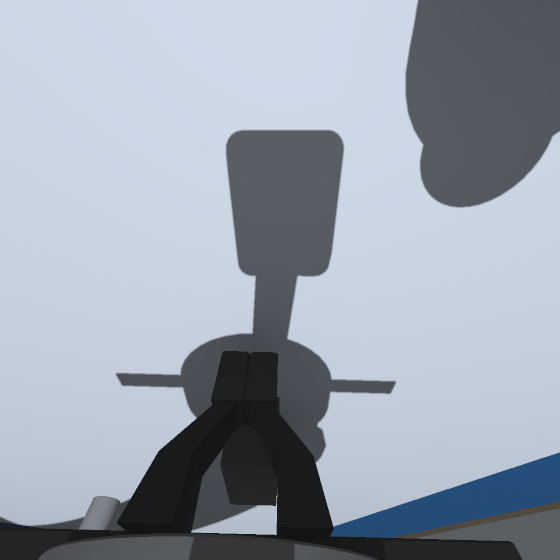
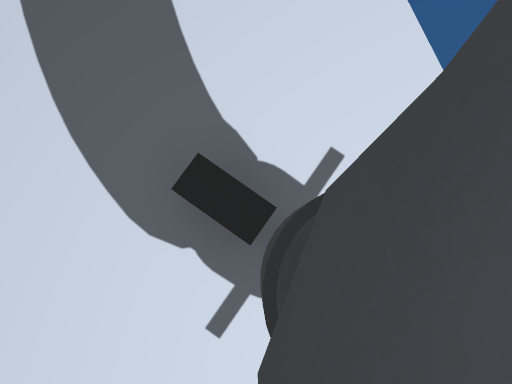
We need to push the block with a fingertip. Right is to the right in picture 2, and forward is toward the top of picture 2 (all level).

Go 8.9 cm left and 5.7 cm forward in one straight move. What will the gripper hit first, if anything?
The block
